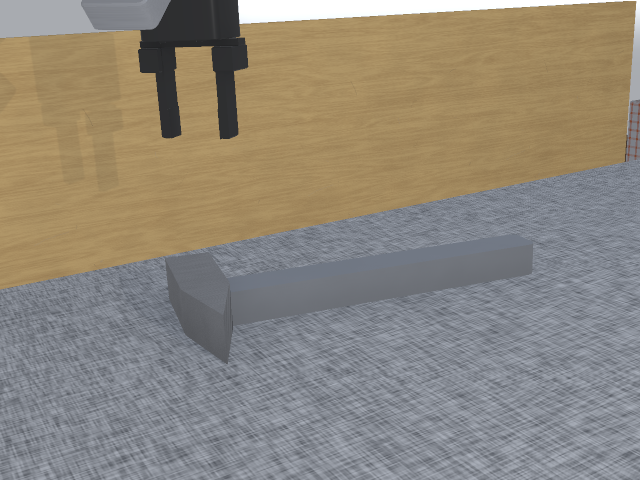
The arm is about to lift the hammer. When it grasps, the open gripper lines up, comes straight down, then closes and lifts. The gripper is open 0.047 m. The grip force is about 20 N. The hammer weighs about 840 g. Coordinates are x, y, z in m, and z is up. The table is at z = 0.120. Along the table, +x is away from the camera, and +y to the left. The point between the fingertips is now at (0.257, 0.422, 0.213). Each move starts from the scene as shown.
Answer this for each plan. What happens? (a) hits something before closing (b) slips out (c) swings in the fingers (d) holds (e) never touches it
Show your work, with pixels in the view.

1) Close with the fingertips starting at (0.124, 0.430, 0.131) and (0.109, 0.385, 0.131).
Open fingertips: (173, 276) and (230, 280)
Their height above the table: 0.011 m
Way in: clear.
The fingers overlap it by 0.021 m from their tips.
They meet a corner or a slope.
That's too steep for friction to hold.
Answer: b

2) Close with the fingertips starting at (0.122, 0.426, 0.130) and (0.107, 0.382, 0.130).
Open fingertips: (177, 278) and (234, 282)
Their height above the table: 0.010 m
Way in: clear.
The fingers overlap it by 0.022 m from their tips.
They meet a corner or a slope.
That's too steep for friction to hold.
Answer: b
